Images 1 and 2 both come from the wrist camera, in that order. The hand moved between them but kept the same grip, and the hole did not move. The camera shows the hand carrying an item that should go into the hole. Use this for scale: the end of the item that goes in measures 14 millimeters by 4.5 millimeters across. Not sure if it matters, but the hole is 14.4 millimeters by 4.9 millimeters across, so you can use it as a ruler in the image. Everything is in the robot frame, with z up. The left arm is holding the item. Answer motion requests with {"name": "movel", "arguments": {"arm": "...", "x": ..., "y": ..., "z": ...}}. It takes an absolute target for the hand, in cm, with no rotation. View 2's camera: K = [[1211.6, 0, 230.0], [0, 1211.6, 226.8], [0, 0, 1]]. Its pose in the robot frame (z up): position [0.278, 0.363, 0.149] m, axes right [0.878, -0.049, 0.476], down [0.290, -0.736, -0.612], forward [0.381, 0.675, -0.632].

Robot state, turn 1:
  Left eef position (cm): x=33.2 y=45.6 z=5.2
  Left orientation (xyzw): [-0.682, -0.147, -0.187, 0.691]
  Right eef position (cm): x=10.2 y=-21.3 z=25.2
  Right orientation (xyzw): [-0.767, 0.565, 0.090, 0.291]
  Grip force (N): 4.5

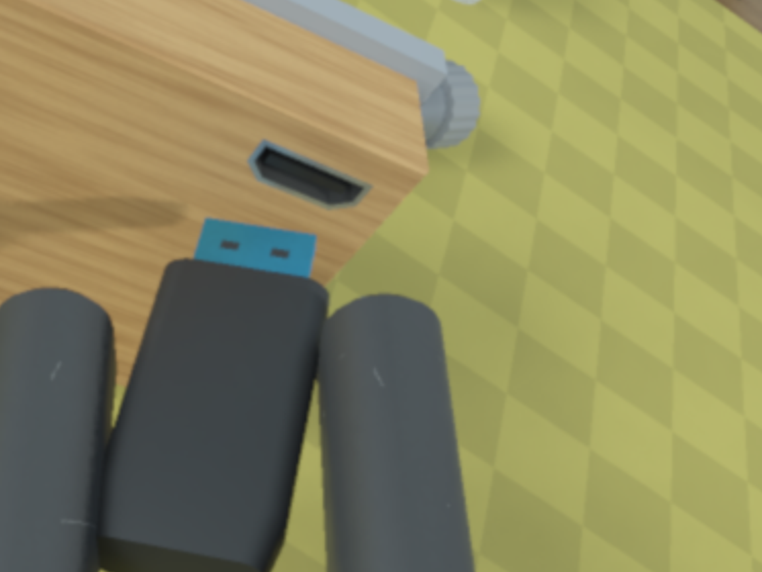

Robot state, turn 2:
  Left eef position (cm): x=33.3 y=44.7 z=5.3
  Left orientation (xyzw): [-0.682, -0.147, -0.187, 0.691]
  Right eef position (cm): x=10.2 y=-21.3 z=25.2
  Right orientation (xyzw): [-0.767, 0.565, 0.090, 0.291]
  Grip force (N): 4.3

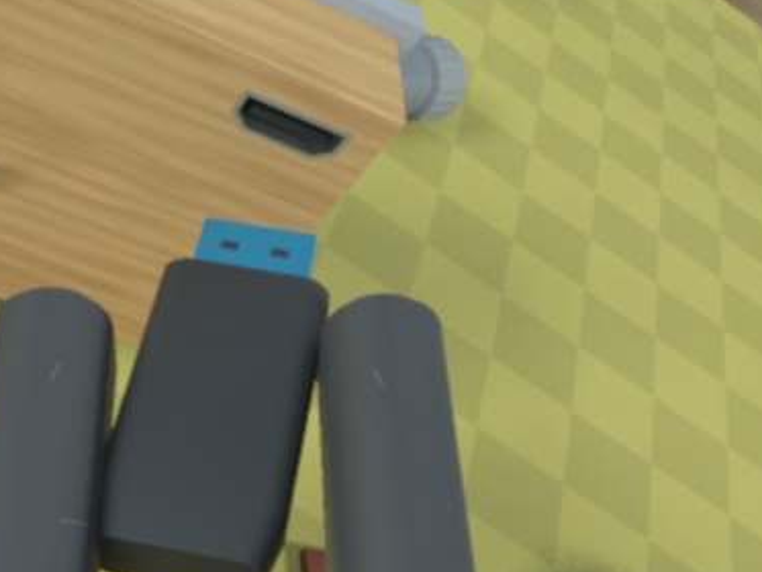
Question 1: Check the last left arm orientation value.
[-0.682, -0.147, -0.187, 0.691]
